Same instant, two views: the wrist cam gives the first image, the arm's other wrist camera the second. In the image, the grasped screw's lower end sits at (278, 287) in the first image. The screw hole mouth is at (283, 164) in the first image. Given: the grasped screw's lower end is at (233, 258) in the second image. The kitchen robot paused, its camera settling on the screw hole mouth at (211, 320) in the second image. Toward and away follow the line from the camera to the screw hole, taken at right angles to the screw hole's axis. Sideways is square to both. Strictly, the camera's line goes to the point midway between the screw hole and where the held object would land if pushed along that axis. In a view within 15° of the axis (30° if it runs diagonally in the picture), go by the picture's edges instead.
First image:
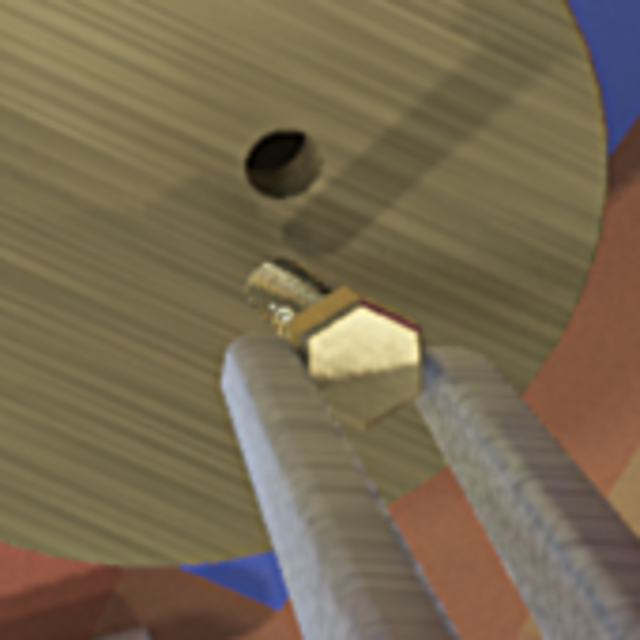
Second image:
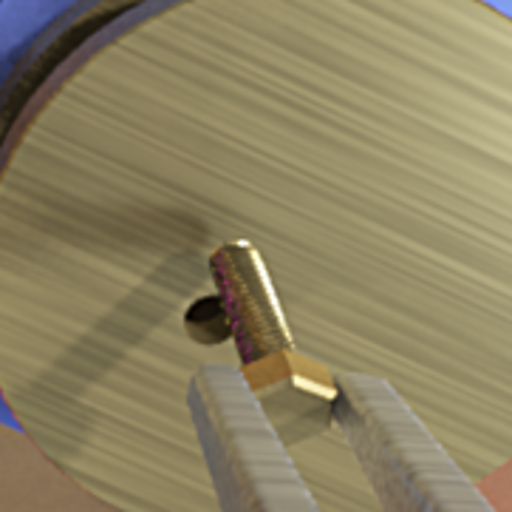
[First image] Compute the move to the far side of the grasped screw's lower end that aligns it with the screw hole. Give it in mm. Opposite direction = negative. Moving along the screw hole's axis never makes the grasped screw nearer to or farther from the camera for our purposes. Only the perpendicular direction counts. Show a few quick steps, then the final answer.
The first image: tip at (278, 287), screw hole at (283, 164)
The second image: tip at (233, 258), screw hole at (211, 320)
Let g be the gap along the axis, d the offset away from the first image's camera, and s the offset to the right in the first image
s ≈ -5.8 mm
In the first image it looks 9.6 mm out along the axis: 0.47 g + 0.88 d + 0.03 s = 9.6
In the second image it looks -5.5 mm out along the axis: 0.51 g - 0.86 d + 0.04 s = -5.5
Solving: g = 4.4 mm, d = 8.7 mm
Answer: -8.7
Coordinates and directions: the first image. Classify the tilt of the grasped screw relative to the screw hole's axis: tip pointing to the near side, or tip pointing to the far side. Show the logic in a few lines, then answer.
If it were straight, the grasped screw would be seen about 31° from end-on
It's seen about 19° from end-on
Its back end leans 31 - 19 = 12° to the near side, so its tip points to the far side
Answer: far side
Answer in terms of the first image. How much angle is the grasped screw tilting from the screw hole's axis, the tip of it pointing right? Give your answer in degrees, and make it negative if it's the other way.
-7
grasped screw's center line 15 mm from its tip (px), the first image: (324, 330)
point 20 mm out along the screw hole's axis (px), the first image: (344, 264)
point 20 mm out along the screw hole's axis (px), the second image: (254, 403)
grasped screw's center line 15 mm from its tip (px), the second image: (263, 345)
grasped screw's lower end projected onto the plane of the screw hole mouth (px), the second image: (224, 243)
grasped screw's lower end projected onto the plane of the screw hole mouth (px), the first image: (267, 266)
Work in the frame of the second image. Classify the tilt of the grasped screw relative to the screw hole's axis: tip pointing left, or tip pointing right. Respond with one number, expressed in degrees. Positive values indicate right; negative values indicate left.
7
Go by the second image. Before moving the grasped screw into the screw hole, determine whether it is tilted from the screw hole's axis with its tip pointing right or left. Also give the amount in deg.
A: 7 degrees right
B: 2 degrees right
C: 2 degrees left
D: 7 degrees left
A
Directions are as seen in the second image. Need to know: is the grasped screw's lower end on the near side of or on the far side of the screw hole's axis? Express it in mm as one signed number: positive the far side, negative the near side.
-8.8
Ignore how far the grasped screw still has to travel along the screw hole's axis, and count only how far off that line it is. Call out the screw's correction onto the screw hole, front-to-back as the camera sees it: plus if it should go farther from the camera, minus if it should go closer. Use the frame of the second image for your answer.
+8.8 mm
